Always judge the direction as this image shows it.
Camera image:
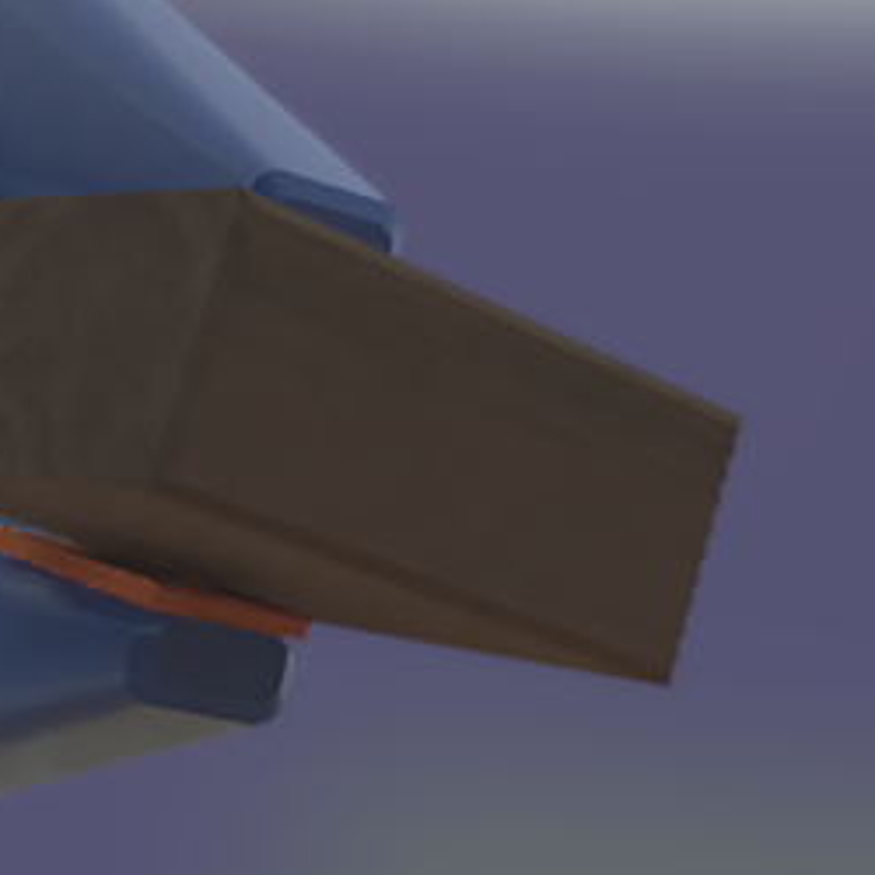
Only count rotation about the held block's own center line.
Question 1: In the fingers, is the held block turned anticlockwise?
no

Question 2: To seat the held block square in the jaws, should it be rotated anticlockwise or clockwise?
anticlockwise
